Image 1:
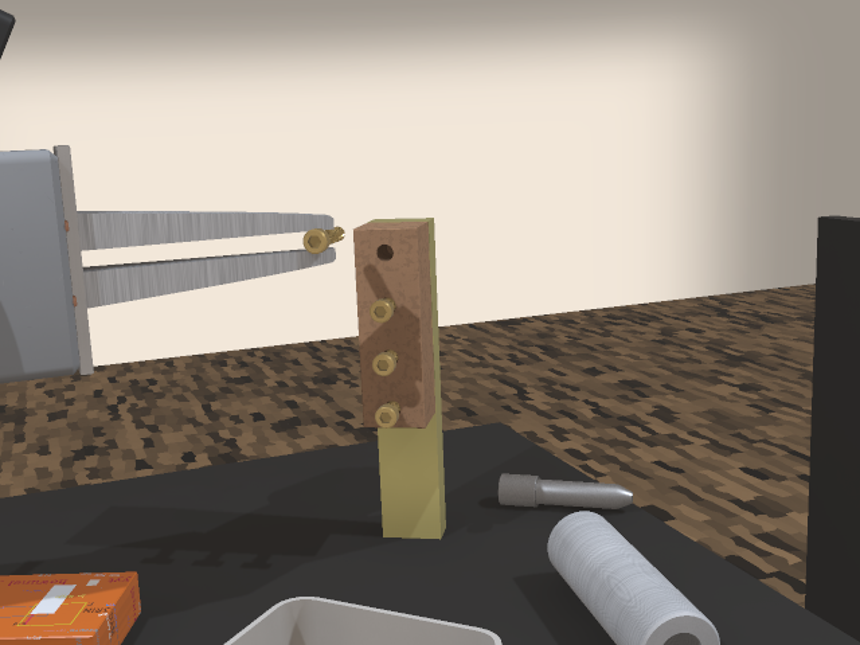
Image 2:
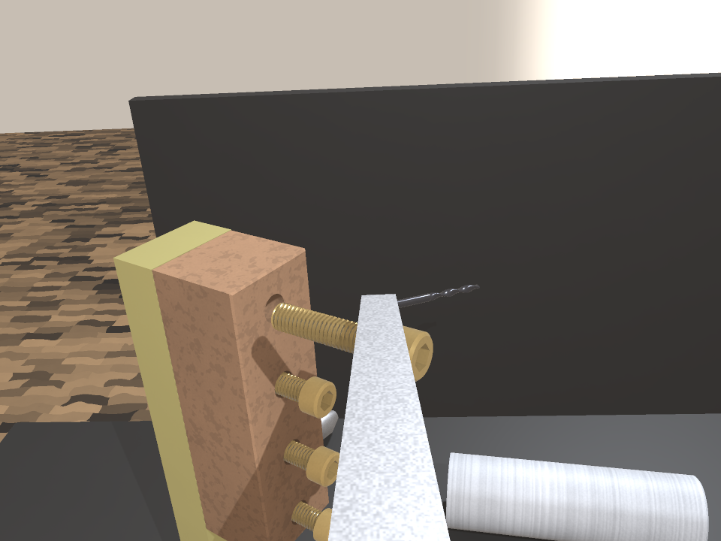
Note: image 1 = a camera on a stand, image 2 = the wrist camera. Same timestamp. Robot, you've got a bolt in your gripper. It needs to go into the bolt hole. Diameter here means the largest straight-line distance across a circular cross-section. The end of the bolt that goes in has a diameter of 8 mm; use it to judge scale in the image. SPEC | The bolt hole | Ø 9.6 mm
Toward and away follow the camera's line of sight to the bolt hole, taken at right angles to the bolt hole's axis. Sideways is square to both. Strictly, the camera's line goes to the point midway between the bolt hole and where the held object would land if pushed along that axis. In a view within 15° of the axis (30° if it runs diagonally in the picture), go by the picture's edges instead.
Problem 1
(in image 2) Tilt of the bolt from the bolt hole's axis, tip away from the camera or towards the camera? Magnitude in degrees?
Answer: 1° away
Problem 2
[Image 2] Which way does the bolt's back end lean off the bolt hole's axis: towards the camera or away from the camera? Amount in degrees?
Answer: 1° towards
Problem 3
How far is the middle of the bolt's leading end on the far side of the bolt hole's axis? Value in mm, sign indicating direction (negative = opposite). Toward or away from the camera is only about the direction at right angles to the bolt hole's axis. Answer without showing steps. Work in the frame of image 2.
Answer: -24.3
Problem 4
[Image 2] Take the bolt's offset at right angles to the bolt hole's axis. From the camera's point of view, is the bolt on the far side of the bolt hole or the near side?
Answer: The near side
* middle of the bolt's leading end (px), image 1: (338, 233)
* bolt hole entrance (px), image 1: (385, 252)
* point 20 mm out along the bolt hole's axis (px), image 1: (376, 257)
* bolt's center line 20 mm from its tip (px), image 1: (327, 237)
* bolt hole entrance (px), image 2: (274, 308)
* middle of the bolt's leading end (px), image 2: (279, 316)
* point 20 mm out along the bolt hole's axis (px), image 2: (324, 323)
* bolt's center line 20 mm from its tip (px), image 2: (339, 333)
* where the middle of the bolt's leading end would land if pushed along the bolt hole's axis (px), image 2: (224, 298)
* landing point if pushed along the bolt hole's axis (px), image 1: (348, 229)
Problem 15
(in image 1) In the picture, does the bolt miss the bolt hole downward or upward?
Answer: It misses upward in the picture.
